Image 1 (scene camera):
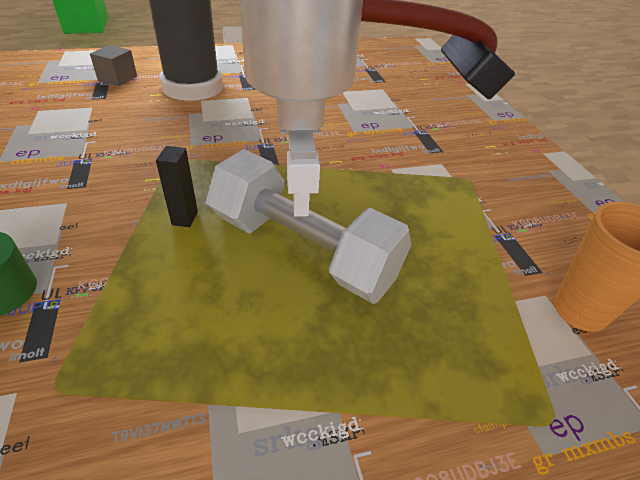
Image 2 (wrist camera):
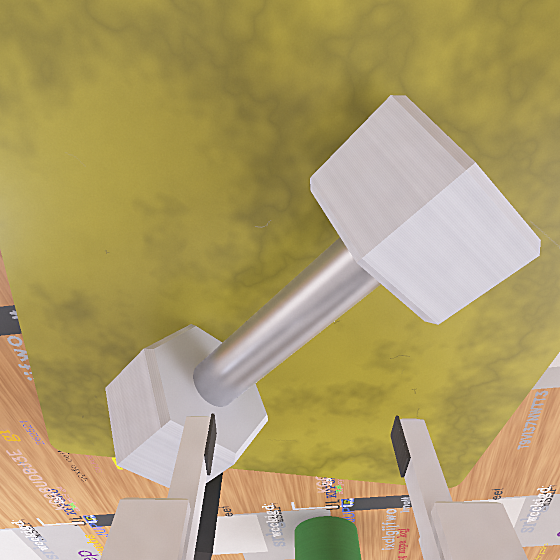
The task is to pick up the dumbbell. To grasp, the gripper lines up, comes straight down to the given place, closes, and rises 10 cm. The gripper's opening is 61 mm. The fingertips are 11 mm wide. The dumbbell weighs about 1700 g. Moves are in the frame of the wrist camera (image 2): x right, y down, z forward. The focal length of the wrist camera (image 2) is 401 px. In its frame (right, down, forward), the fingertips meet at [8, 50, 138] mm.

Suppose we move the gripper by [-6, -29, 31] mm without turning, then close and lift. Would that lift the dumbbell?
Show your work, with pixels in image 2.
Open fingertips: [212, 329] and [357, 331]
Their height above the table: 35 mm
Way in: clear.
The fingers overlap it by 9 mm from their tips.
They meet a corner or a slope.
That's too steep for friction to hold.
Answer: No.
